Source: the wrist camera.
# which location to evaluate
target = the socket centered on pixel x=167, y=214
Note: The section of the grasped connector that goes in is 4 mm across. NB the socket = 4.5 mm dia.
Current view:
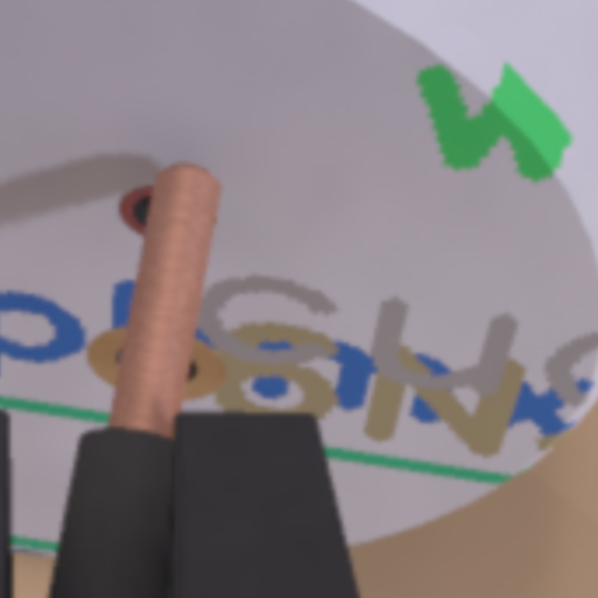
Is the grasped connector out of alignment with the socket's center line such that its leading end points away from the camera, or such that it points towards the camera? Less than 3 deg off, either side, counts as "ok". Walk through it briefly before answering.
If it were straight, the grasped connector would be seen about 55° from end-on
It's seen about 63° from end-on
Its tail end leans 63 - 55 = 8° away from the camera, so its leading end points towards the camera
Answer: towards
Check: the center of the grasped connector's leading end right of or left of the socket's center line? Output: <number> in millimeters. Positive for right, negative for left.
0.9
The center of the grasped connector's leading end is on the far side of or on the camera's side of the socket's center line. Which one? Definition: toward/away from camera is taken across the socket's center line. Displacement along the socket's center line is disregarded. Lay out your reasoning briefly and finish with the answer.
Leading end at [190, 174], socket at [167, 214]
Gap along the axis ≈ 1.6 mm
Pushed straight in, it lands at [194, 153]
Its miss has a component of 65.6 px towards the camera
Scale that way ≈ 9.4 px/mm
Offset = 65.6 / 9.4 = 7.0 mm
Answer: camera's side
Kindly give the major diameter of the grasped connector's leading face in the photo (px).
47
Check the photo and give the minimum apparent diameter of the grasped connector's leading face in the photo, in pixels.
21
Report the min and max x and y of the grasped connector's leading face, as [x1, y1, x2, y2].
[167, 162, 213, 185]
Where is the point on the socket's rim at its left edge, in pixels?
[132, 208]
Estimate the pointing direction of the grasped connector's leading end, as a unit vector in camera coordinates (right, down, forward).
[0.17, -0.93, 0.33]
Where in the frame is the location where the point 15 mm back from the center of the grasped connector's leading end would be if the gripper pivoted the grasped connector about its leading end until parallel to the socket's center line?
[150, 388]
